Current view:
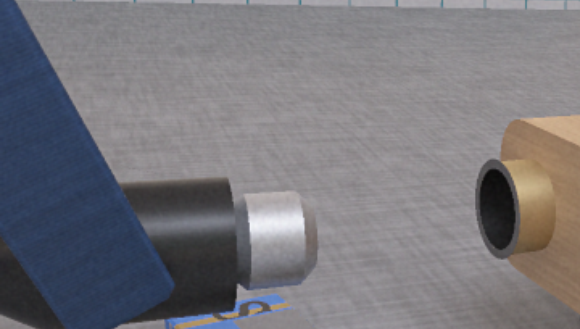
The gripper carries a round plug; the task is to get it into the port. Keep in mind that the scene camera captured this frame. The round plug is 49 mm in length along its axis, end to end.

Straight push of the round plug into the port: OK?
No. Swing the round plug's back end 2.3° toward the bottom of the picture and 5.3° toward the viewer, pivoting on its tip. Move the round plug 1 mm toward the top of the picture and 9 mm away from the viewer. Then guide it straight in.
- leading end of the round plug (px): (311, 236)
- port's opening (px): (496, 209)
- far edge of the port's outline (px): (479, 211)
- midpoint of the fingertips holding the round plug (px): (108, 284)
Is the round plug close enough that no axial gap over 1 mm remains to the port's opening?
no
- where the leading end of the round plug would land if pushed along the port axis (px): (515, 211)
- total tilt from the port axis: 5.8°
